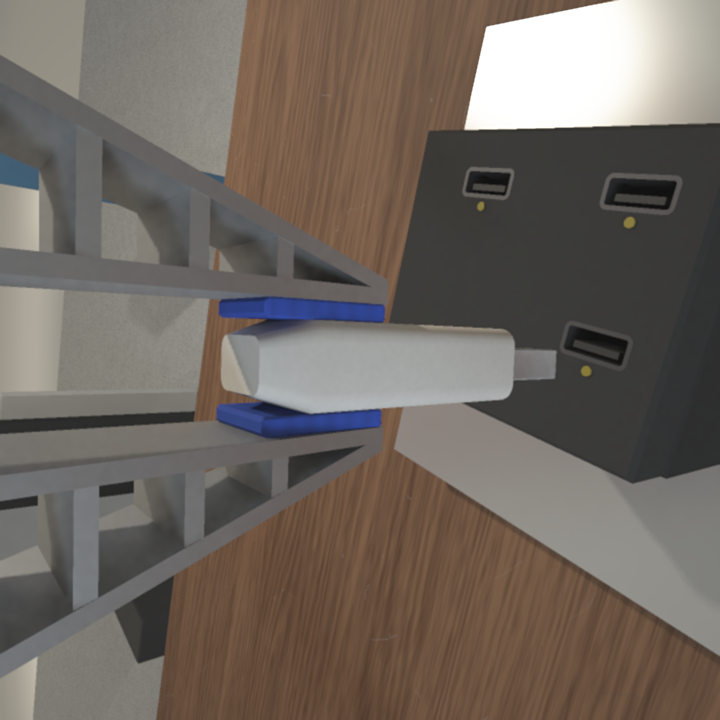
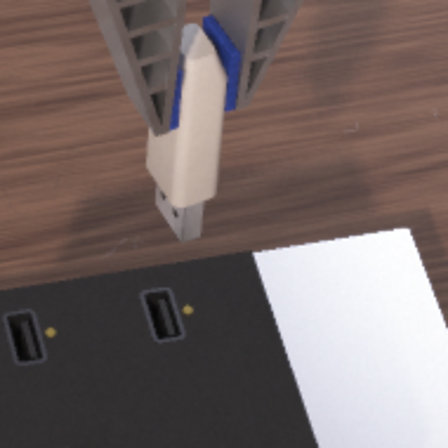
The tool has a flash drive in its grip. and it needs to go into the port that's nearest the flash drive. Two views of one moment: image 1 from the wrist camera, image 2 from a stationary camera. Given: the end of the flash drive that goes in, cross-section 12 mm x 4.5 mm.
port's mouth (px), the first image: [594, 344]
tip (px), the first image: [523, 362]
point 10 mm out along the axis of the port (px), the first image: [566, 343]
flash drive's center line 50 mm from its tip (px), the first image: [245, 364]
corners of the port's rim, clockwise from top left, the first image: [569, 324], [629, 340], [621, 367], [563, 348]
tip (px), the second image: [177, 219]
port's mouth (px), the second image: [162, 314]
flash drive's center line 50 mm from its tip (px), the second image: [192, 44]
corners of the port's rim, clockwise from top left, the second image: [143, 293], [167, 290], [181, 336], [157, 340]
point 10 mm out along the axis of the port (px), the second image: [164, 283]
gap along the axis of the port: 26 mm
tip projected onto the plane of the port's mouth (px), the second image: [173, 302]
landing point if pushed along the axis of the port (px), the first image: [603, 363]

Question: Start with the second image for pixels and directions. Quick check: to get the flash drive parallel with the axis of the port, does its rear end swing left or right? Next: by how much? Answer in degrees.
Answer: left, 1°

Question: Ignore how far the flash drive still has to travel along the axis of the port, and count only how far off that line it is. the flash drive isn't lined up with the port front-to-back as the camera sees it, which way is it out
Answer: back, away from the camera

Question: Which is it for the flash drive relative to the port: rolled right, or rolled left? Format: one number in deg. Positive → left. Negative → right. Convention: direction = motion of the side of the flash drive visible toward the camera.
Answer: -13

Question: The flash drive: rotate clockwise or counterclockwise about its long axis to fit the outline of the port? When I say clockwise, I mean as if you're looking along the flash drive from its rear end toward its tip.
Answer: clockwise
